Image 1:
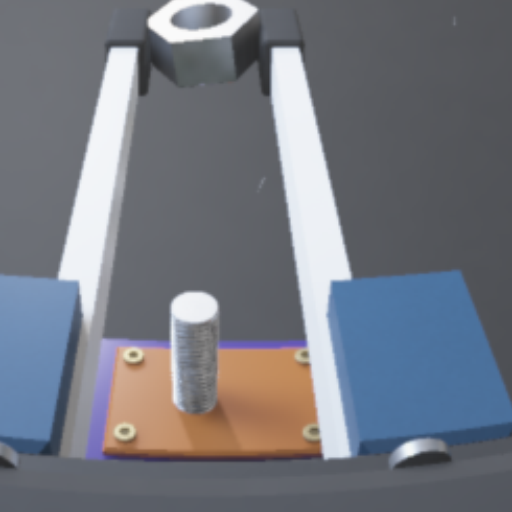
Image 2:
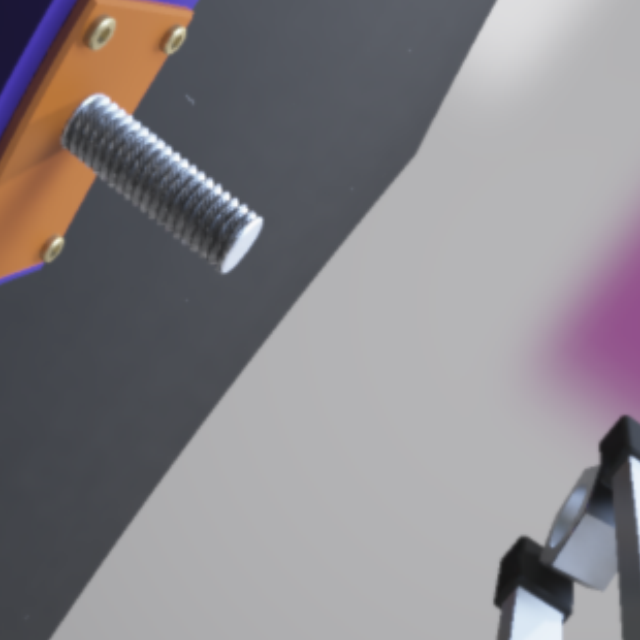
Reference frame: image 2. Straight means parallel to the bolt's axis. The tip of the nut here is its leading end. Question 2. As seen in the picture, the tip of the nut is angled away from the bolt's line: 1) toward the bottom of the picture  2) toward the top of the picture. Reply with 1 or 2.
1
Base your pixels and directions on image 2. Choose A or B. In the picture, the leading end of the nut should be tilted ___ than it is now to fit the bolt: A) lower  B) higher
B
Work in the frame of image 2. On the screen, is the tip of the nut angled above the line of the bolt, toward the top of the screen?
No
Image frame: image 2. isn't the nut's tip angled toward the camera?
no
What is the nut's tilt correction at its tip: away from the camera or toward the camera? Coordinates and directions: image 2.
The tip needs 3.6° toward the camera.
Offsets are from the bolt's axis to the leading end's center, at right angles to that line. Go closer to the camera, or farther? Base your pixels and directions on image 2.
Farther.
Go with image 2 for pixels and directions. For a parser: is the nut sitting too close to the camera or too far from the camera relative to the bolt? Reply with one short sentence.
It is too close to the camera.
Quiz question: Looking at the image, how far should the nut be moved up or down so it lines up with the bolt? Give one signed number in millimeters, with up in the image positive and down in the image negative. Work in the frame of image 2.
+4 mm
